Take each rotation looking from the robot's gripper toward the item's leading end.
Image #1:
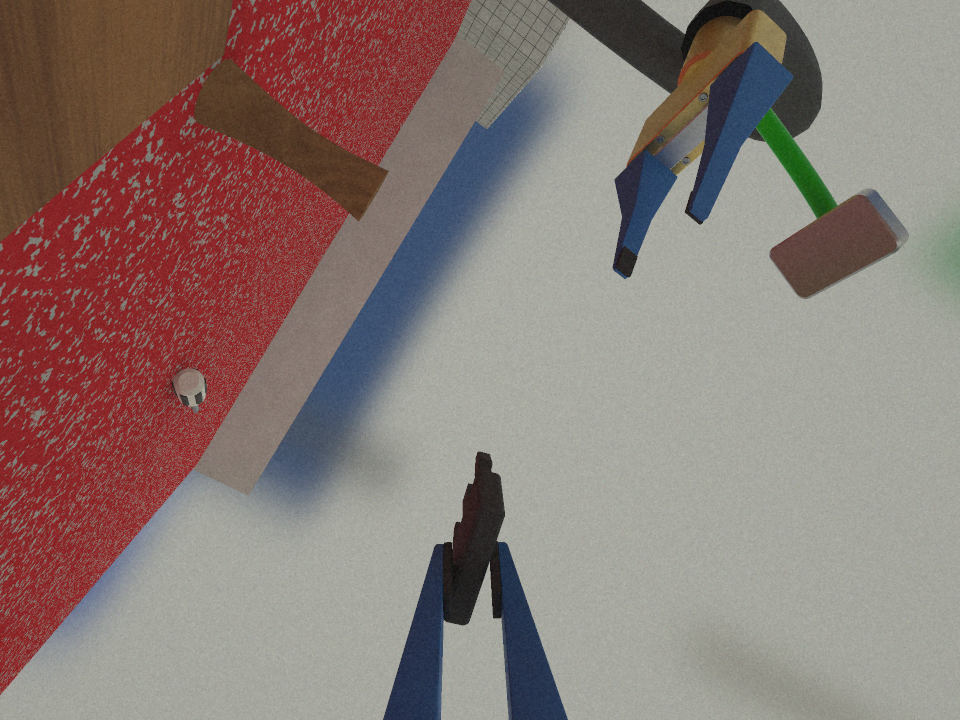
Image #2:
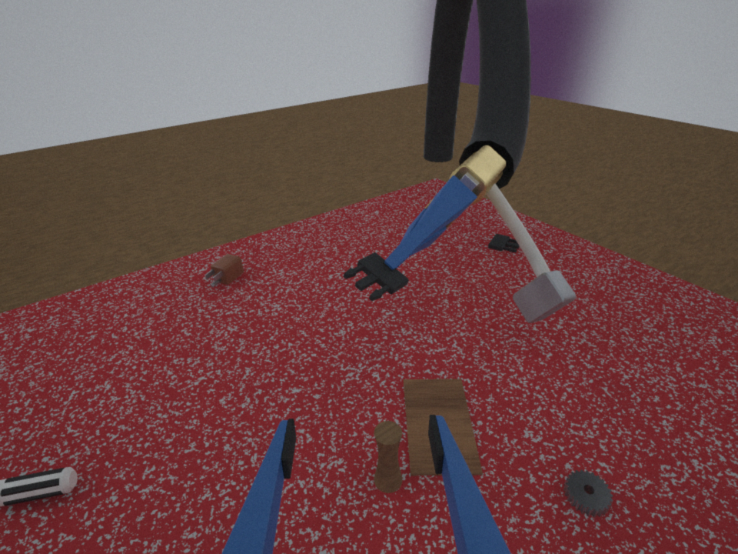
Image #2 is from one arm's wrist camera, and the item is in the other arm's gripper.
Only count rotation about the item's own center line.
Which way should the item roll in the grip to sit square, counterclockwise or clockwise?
Counterclockwise
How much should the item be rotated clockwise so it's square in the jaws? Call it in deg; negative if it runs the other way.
-16.6
